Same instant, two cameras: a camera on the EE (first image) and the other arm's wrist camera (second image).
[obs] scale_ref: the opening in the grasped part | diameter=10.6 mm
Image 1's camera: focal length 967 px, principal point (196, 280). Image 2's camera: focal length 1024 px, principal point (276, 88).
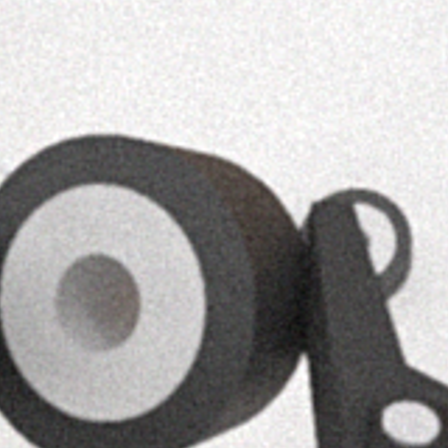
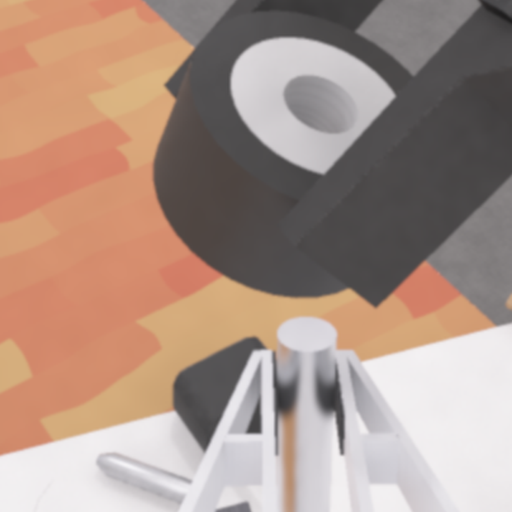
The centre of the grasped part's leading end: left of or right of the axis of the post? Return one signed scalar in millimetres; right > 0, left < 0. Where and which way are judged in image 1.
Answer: 3
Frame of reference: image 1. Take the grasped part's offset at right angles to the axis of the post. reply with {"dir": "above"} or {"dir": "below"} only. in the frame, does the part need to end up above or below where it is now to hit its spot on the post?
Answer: {"dir": "below"}
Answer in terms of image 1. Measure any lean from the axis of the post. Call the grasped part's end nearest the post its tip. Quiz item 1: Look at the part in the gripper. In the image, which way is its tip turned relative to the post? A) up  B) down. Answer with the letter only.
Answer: A
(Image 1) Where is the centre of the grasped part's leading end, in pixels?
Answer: (177, 294)
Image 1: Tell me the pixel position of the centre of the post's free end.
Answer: (155, 344)
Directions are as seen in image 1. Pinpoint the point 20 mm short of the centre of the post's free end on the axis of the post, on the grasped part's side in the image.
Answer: (155, 334)
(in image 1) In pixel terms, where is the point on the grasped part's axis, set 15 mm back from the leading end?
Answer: (118, 301)
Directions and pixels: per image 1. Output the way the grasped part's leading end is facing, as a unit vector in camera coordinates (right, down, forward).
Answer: [0.42, -0.03, 0.91]
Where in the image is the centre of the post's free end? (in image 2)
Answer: (306, 333)
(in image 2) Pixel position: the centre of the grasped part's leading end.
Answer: (272, 194)
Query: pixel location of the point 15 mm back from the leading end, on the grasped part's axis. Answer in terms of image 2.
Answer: (308, 126)
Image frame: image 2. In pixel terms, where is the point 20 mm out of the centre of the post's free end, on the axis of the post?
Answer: (309, 218)
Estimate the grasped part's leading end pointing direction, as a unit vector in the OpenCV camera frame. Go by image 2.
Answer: [-0.33, 0.69, 0.65]
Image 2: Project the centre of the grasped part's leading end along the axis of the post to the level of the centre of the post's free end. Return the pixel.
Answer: (271, 331)
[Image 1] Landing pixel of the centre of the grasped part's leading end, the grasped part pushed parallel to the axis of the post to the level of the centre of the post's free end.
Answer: (174, 312)
